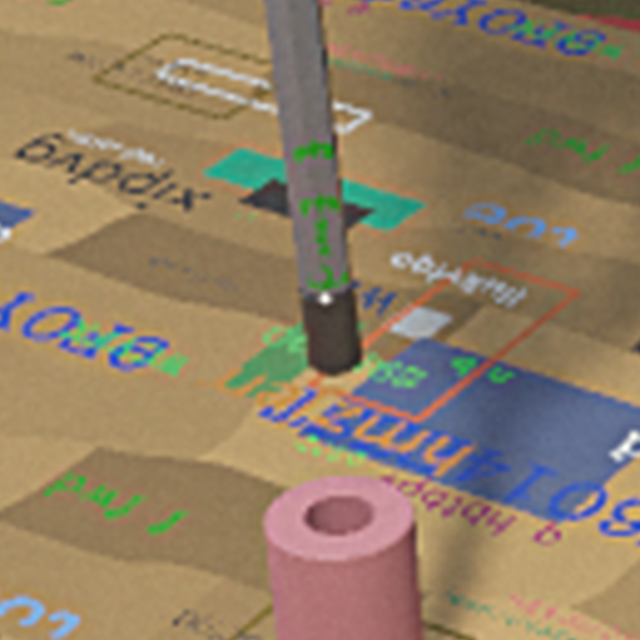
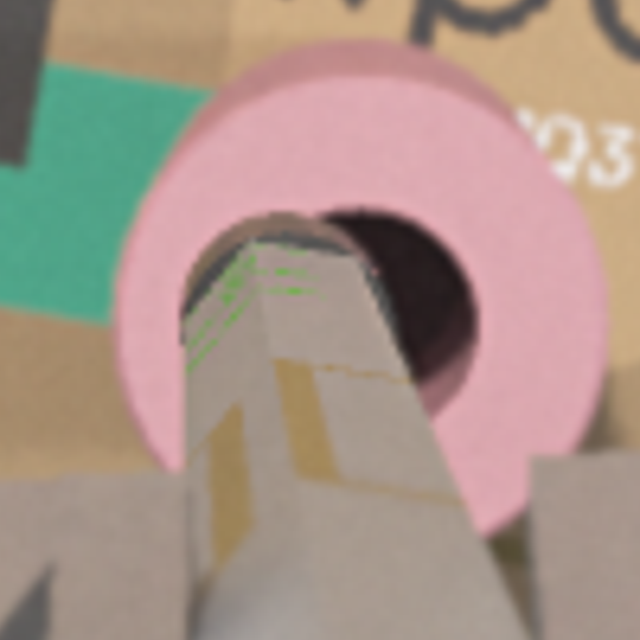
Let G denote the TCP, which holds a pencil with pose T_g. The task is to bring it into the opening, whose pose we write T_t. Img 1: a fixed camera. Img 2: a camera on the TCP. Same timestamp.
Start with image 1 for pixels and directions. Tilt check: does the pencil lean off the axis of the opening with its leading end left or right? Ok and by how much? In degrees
Right, 1°
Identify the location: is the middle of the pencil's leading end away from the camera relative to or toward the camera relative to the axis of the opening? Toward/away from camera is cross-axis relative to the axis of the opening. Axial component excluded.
Toward
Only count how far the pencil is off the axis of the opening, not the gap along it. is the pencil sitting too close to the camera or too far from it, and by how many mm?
too close to the camera, 4.5 mm
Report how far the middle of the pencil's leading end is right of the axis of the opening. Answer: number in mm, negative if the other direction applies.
+1.5
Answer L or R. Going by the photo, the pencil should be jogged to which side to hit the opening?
L
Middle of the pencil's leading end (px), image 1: [335, 365]
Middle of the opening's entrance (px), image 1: [339, 515]
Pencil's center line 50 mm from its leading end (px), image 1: [301, 73]
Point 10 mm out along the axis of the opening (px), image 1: [335, 463]
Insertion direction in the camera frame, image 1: [-0.03, 0.83, 0.56]
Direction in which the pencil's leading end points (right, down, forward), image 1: [0.00, 0.84, 0.55]
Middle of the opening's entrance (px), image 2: [360, 325]
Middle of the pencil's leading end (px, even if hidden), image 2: [281, 311]
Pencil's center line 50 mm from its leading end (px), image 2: [308, 429]
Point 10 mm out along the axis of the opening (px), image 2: [361, 343]
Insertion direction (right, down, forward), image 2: [0.01, -0.09, 1.00]
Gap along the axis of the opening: 31.0 mm
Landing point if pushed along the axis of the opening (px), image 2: [287, 259]
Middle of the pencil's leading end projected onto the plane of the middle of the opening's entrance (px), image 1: [350, 530]
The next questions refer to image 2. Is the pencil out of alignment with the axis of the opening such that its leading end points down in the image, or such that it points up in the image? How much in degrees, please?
0°
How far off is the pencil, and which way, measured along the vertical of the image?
3.2 mm toward the top
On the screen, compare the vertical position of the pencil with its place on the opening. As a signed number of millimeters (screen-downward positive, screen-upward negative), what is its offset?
-3.2 mm
